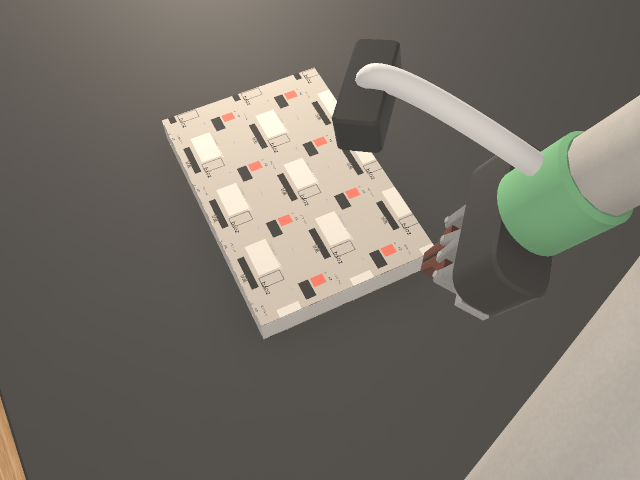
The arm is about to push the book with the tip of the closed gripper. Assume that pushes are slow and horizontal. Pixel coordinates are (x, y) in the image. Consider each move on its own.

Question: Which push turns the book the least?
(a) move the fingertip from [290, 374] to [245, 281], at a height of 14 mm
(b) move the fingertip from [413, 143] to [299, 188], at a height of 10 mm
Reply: (b)

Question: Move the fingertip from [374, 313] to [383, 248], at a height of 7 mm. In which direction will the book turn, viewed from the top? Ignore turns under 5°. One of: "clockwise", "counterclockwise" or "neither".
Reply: counterclockwise

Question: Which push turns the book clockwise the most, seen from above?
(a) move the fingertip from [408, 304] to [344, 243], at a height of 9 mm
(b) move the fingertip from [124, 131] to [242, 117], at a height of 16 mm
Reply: (b)
